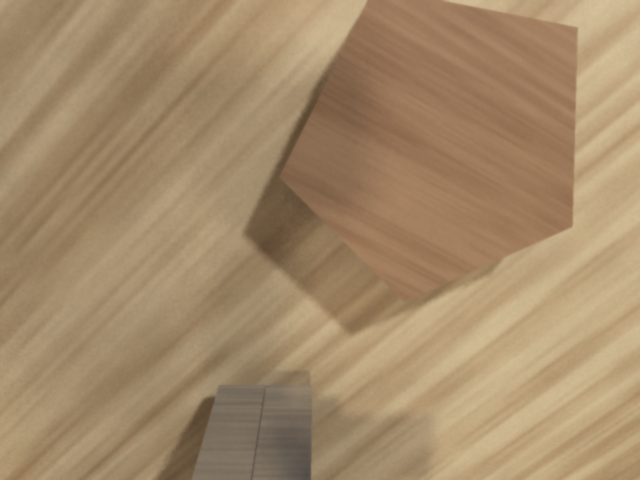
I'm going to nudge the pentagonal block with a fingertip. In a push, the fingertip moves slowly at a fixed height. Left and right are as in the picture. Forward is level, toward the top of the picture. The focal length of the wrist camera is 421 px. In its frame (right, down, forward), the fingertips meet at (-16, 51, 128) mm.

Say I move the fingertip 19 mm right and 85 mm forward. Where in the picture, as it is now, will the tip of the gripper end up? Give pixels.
(333, 117)

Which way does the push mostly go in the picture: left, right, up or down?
up

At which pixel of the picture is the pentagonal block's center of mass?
(431, 150)

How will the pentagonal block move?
It slides, and turns clockwise by about 40° (seen from above).

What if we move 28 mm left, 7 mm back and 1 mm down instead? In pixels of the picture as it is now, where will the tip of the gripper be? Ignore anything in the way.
(177, 423)
